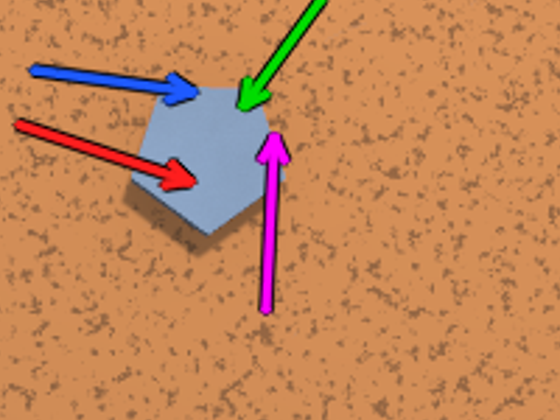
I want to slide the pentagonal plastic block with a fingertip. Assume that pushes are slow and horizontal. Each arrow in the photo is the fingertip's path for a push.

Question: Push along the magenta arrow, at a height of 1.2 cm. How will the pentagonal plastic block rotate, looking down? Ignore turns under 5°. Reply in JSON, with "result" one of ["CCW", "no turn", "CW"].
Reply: {"result": "CCW"}
